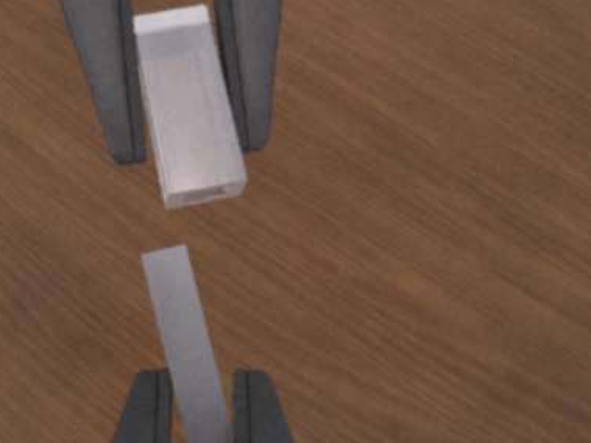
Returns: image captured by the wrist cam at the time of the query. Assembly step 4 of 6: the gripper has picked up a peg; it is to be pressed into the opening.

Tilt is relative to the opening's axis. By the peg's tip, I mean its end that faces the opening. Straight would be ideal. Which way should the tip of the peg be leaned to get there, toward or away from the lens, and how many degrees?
Away from the lens, 5°

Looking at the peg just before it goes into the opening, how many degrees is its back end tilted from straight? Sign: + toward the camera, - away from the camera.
-5°

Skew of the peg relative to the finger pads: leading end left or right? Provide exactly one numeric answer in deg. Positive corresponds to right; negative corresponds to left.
-14

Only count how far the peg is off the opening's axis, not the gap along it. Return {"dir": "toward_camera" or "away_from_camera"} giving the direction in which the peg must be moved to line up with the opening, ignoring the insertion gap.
{"dir": "away_from_camera"}

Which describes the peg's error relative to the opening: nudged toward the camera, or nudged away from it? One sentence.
It's nudged toward the camera.
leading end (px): [163, 250]
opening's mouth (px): [205, 194]
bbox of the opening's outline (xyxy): [182, 185, 228, 203]
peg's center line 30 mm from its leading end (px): [207, 423]
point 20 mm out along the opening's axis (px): [230, 308]

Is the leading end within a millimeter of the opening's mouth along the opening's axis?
no
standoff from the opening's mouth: 8.3 mm
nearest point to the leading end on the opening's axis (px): [215, 241]
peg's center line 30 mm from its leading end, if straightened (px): [201, 426]
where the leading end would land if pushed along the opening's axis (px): [153, 202]
